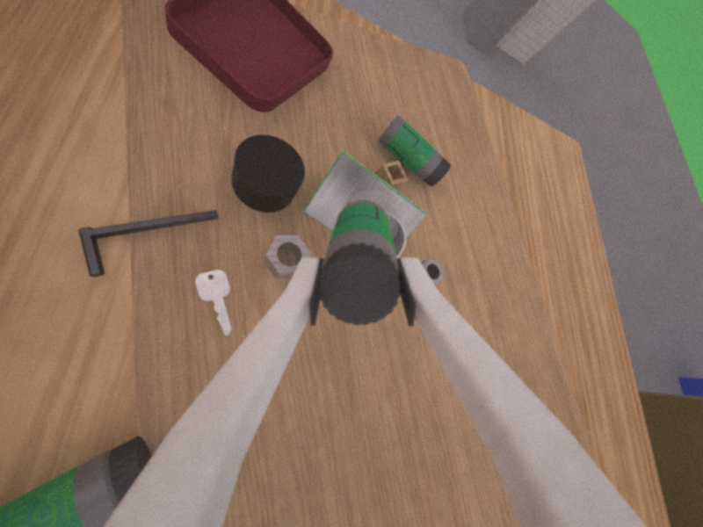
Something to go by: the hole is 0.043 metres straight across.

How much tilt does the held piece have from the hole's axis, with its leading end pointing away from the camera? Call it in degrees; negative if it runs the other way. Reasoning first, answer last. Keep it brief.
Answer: Leading end at (362, 225)
50 mm back along its center line: (360, 258)
If it were straight, that would be at (365, 259)
The difference has a component of 1.0 px closer to the camera
At about 1.83 px/mm, that's 1.0 / 1.83 = 0.5 mm
Its rear end leans asin(0.5 / 50) = 1° that way, so its leading end points farther from the camera
Final answer: 1

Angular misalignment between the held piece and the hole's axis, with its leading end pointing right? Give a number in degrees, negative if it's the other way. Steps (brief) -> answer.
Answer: Leading end at (362, 225)
50 mm back along its center line: (360, 258)
If it were straight, that would be at (365, 259)
The difference has a component of 4.9 px left
At about 2.04 px/mm, that's 4.9 / 2.04 = 2.4 mm
Its rear end leans asin(2.4 / 50) = 3° that way, so its leading end points right
Final answer: 3

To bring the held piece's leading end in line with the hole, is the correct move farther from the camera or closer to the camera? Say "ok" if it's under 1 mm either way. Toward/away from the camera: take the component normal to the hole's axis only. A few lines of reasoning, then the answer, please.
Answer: Leading end at (362, 225), hole at (375, 240)
Gap along the axis ≈ 22.7 mm
Pushed straight in, it lands at (361, 214)
Its miss has a component of 27.2 px closer to the camera
Scale that way ≈ 1.3 px/mm
Offset = 27.2 / 1.3 = 20.9 mm
Final answer: Farther

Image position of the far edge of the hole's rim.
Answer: (378, 265)

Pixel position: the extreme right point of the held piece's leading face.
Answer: (386, 222)

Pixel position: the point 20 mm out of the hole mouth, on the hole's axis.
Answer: (377, 251)

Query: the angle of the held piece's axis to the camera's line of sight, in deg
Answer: 19°

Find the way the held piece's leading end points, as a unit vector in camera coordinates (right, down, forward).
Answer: [0.06, -0.43, 0.90]

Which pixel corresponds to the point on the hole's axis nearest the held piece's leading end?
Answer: (377, 252)
